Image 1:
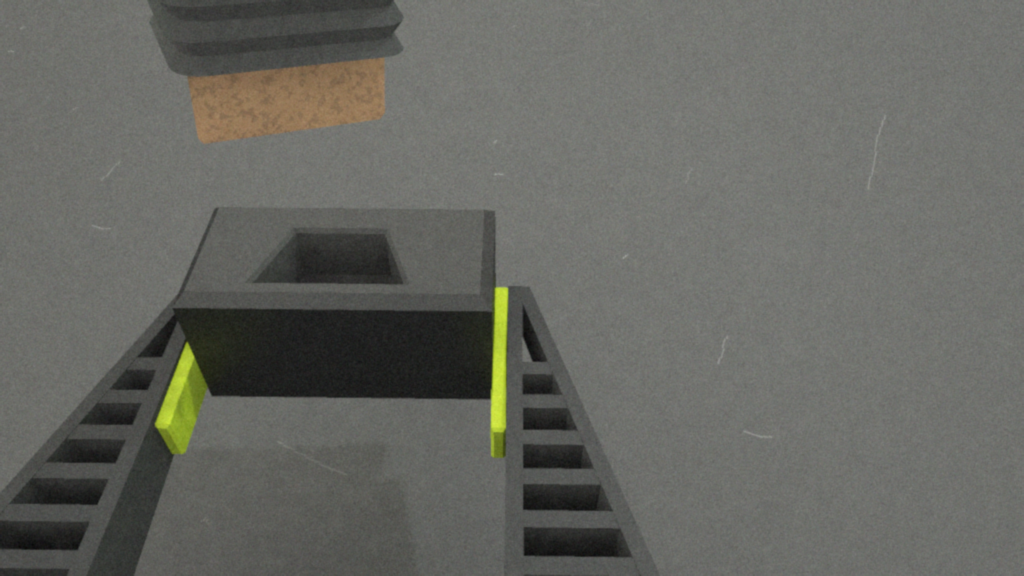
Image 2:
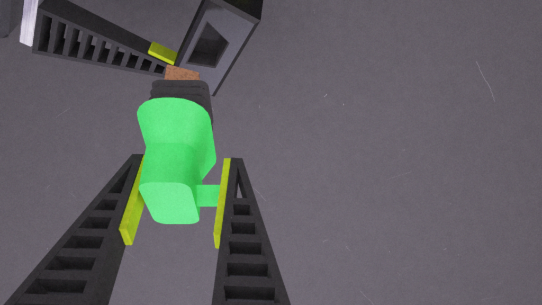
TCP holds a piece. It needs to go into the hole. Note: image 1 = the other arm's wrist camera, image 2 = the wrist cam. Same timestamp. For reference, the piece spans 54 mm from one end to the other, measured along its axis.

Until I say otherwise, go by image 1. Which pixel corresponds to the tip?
[284, 112]
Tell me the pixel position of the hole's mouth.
[333, 254]
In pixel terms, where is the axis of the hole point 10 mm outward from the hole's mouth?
[323, 207]
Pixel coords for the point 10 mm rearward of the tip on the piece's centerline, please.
[277, 36]
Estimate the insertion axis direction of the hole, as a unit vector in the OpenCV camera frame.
[0.00, 0.69, 0.72]
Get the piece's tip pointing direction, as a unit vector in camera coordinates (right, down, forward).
[-0.09, 0.78, 0.62]
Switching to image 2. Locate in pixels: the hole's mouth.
[209, 49]
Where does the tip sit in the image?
[187, 85]
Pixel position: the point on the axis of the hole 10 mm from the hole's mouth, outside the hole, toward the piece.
[205, 62]
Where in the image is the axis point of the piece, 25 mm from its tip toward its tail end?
[180, 135]
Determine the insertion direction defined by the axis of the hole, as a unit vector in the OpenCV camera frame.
[0.06, -0.75, 0.66]
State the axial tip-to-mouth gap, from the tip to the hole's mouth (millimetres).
30
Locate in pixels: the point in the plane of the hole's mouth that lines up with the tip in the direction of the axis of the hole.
[199, 43]
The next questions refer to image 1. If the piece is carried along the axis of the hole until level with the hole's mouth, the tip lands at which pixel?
[322, 276]
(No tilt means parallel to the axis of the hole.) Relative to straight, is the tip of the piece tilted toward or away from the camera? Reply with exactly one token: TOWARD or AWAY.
TOWARD
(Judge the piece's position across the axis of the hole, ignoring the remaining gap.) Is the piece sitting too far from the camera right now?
No
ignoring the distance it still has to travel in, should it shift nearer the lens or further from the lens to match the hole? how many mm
further from the lens, 5 mm
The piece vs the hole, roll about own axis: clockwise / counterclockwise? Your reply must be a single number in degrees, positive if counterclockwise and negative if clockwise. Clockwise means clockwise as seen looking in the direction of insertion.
28
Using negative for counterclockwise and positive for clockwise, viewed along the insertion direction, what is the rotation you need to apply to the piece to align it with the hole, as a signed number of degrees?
+28°
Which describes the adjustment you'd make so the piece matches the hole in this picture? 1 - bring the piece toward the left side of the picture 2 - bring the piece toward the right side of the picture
2
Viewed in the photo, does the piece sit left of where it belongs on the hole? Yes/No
Yes
